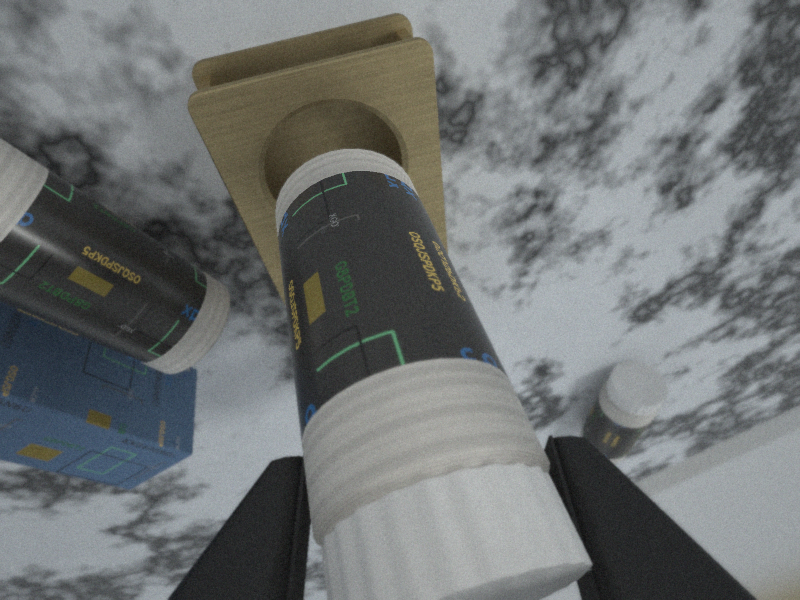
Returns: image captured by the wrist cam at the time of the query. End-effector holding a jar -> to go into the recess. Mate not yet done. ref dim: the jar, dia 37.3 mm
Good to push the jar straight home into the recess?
Yes. It's lined up and straight, so push it straight in.

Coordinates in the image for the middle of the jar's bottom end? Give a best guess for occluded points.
(347, 210)

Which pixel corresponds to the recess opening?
(336, 174)

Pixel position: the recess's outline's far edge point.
(352, 227)

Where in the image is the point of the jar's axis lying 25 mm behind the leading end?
(365, 272)

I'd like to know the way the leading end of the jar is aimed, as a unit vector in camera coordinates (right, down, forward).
[-0.25, -0.71, 0.66]

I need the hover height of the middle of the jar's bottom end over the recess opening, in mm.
17.4

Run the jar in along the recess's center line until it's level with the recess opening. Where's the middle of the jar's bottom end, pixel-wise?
(336, 175)

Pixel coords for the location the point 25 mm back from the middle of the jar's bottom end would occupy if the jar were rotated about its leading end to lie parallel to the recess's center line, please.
(365, 272)
